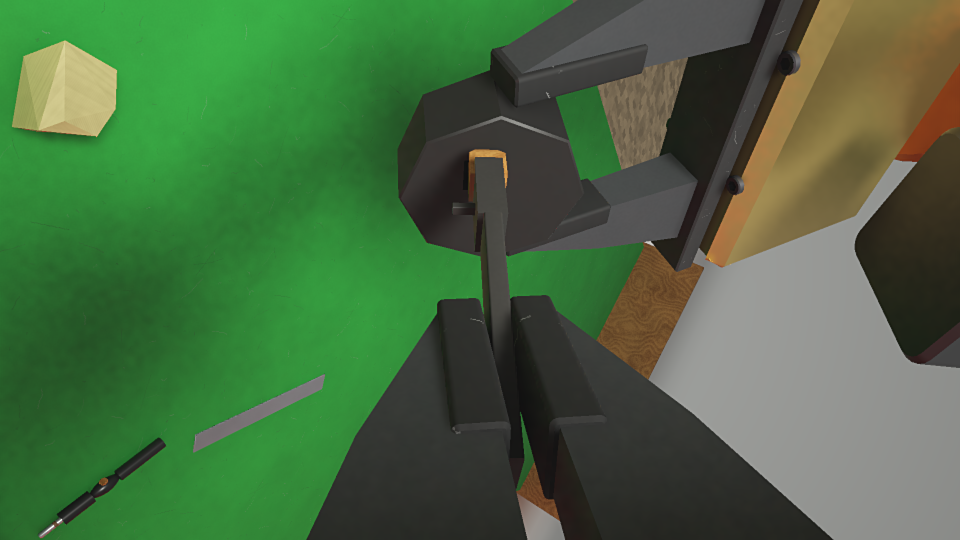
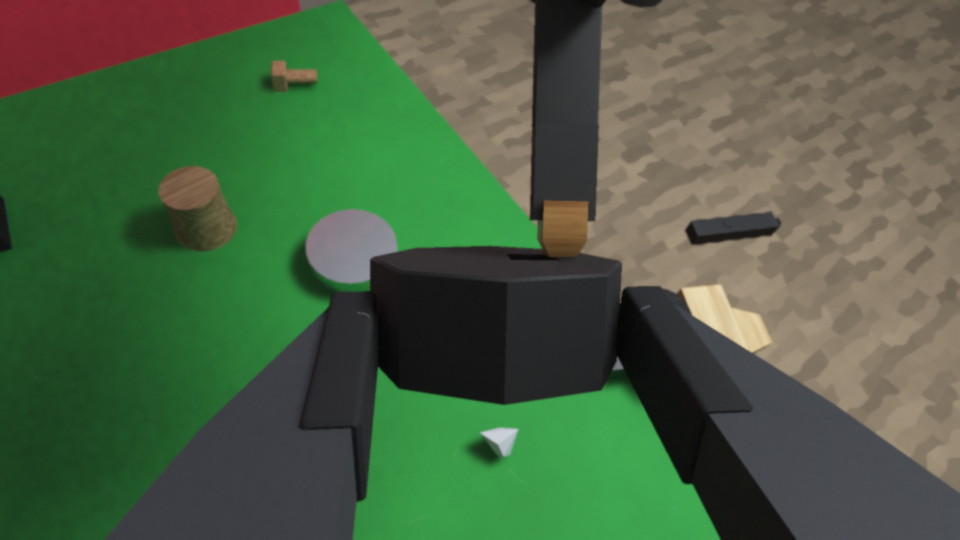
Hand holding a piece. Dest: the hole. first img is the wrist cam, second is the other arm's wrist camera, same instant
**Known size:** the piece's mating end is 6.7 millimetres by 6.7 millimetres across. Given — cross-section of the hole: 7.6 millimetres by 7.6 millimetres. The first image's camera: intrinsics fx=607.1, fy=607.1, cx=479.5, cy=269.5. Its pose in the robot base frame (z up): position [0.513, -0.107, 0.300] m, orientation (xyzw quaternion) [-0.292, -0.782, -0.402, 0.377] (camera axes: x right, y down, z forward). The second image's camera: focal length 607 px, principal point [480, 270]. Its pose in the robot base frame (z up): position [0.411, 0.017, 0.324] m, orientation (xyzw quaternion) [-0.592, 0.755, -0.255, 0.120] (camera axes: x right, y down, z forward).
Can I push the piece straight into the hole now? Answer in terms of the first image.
Not yet. Tilt the piece's tail end 3 degrees to the right, pivoting on its tip. Move the piece 1 mm to the left and 4 mm further from the camera. Then push it straight in.
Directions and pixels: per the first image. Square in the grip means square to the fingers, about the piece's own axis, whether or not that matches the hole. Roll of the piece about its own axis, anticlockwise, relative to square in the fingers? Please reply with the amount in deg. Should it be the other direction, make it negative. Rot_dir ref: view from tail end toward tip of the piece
0
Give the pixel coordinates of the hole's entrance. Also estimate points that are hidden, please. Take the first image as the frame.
[482, 175]
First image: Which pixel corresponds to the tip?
[485, 158]
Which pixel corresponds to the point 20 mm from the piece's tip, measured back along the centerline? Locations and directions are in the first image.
[490, 233]
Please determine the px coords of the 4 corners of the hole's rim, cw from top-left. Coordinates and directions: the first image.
[464, 160], [503, 159], [499, 189], [462, 190]
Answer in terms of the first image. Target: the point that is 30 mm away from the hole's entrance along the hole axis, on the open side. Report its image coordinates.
[501, 293]
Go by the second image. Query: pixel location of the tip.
[560, 256]
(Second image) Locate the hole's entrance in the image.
[532, 257]
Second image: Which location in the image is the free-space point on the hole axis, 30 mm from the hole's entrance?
[538, 59]
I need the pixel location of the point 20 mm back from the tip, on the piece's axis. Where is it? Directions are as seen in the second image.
[564, 126]
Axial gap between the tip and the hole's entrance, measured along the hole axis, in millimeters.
0 mm
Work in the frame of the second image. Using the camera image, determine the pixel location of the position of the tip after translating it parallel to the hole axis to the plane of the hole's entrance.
[560, 257]
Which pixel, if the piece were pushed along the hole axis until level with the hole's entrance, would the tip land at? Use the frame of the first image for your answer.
[485, 157]
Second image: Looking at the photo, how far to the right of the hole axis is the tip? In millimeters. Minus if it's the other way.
4
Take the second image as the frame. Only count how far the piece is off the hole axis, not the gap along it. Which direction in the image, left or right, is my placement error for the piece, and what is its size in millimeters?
Right, 4 mm
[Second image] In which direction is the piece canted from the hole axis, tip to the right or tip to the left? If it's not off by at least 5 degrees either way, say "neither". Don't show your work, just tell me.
neither
